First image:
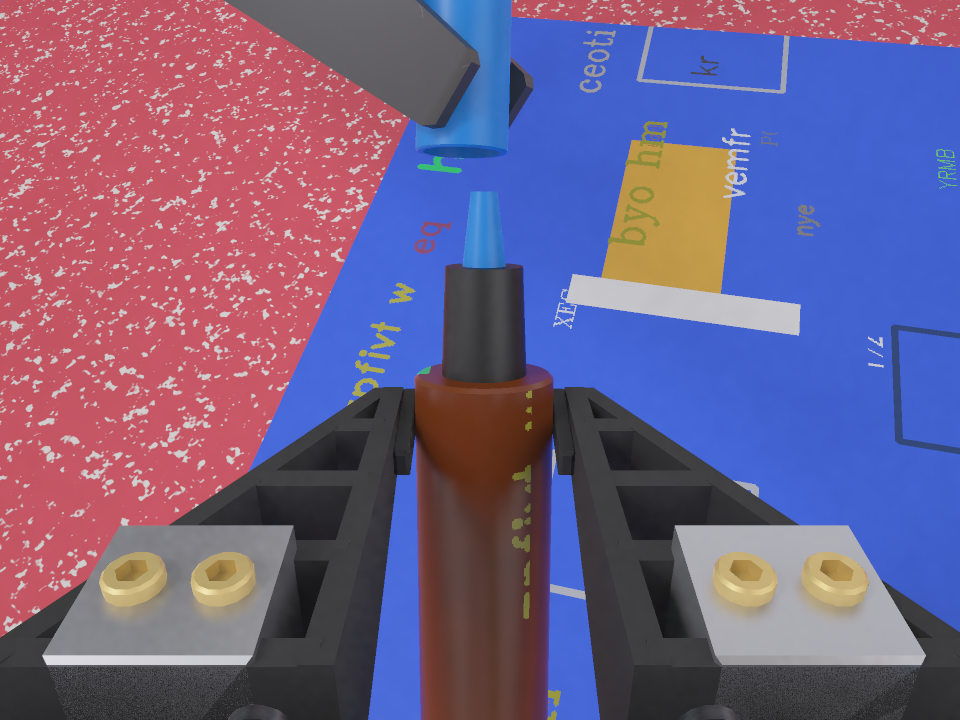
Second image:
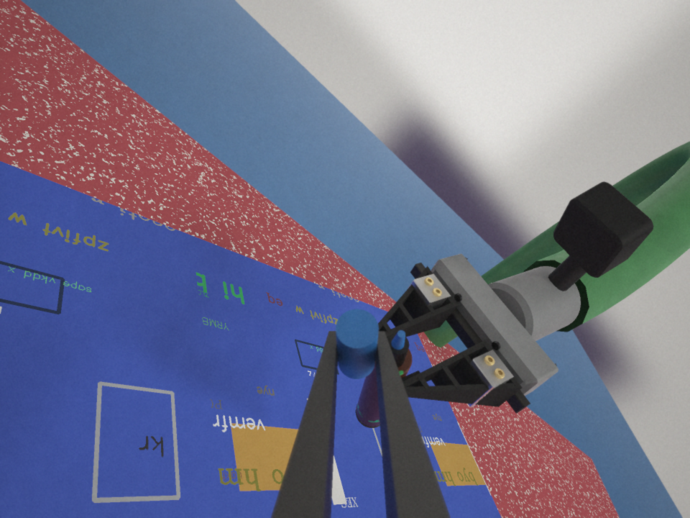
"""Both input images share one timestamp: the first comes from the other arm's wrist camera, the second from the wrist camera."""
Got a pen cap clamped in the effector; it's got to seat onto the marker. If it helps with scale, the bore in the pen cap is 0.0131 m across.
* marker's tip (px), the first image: x=484, y=191
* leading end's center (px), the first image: x=461, y=152
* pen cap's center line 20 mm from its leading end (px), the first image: x=464, y=28
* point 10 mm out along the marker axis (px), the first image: x=484, y=115
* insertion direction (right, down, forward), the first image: [0.00, 0.98, 0.20]
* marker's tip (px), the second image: x=401, y=333
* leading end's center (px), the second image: x=356, y=361
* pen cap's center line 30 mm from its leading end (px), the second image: x=357, y=330
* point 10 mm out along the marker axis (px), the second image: x=405, y=323
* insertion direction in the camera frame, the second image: [-0.07, 0.57, 0.82]
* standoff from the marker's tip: 6.4 mm
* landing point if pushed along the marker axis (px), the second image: x=355, y=367
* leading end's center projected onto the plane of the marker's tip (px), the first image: x=461, y=191
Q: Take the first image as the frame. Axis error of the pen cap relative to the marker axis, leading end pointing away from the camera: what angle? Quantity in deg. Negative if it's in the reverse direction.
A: -5
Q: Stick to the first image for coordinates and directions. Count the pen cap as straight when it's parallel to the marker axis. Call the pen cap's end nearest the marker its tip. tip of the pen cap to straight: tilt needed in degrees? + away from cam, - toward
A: +5°
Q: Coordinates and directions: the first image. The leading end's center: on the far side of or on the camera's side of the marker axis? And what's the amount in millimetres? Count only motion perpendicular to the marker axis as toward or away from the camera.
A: far side, 26.6 mm
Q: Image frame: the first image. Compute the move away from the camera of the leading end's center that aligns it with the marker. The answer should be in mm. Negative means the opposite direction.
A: -26.6
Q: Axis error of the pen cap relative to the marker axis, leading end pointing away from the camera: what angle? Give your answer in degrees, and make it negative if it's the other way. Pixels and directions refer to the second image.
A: 3
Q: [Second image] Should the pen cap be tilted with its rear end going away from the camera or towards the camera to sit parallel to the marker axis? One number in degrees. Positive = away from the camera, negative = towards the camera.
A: 3
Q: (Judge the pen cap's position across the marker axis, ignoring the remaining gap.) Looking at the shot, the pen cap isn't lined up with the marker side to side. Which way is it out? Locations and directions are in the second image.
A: Left
